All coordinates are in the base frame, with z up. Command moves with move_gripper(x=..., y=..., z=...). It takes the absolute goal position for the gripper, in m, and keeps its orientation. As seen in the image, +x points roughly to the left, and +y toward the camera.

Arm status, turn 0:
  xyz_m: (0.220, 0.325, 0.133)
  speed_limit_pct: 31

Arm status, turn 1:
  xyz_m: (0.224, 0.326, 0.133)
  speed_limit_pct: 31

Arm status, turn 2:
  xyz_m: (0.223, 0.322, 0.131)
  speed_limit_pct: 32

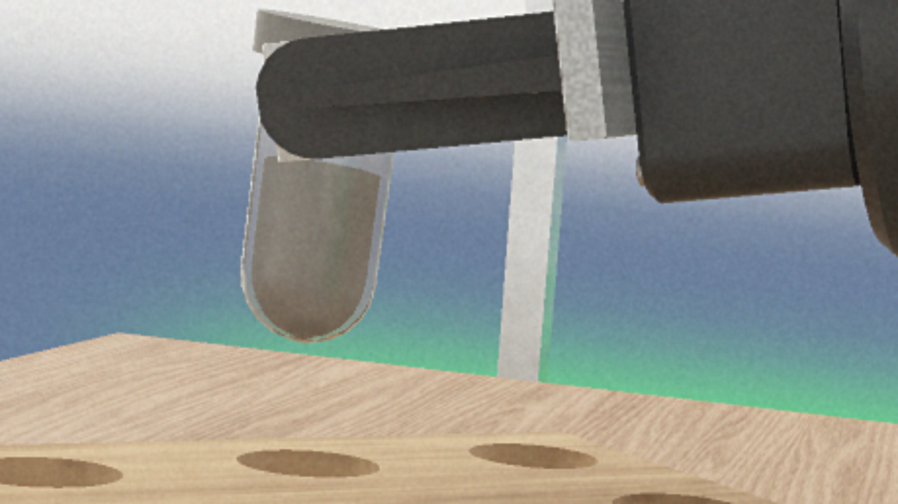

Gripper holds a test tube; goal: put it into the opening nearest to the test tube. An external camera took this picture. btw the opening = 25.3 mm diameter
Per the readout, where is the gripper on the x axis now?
0.223
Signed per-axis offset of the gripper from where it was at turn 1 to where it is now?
(-0.001, -0.004, -0.002)
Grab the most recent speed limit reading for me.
32%
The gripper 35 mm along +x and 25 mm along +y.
move_gripper(x=0.258, y=0.347, z=0.131)
